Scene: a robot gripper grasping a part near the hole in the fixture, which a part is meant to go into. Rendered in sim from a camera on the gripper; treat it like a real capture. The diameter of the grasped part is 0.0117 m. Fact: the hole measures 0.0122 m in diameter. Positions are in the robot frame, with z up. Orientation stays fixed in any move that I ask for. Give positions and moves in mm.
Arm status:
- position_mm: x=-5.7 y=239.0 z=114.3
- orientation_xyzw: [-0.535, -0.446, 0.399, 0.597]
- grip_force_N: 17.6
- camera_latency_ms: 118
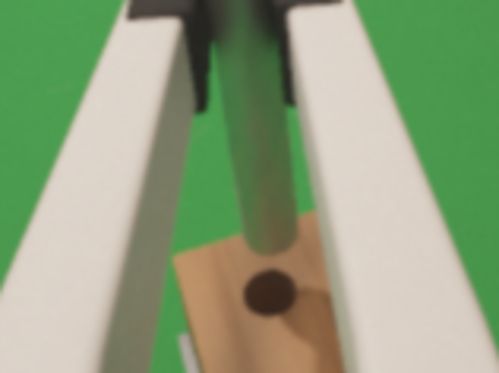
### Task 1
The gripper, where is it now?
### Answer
x=-5.7 y=239.0 z=114.3
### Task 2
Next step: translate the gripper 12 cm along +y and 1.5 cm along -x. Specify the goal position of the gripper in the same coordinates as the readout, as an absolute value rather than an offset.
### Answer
x=-20.7 y=359.0 z=114.3
